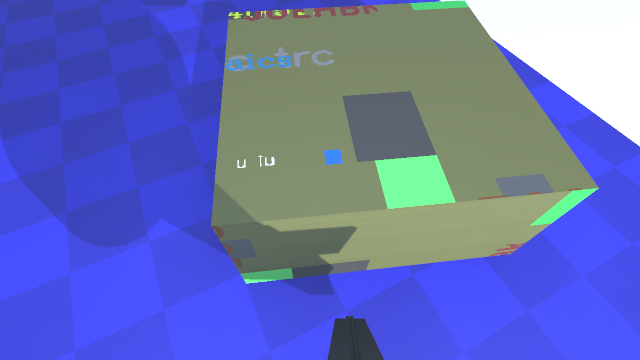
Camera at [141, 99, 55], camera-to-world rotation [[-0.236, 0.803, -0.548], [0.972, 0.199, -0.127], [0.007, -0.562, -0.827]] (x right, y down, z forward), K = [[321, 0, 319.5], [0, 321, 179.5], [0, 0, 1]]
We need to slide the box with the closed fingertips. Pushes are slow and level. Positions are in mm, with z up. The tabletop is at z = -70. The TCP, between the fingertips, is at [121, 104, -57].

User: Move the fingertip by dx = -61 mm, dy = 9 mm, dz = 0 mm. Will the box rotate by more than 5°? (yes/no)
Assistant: yes

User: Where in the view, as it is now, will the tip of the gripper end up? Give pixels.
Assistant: [396, 181]

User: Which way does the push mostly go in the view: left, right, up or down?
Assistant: up

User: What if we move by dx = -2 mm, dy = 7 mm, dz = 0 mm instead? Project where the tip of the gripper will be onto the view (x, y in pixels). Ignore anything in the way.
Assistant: [369, 329]

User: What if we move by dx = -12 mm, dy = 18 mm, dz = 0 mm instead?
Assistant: [408, 305]
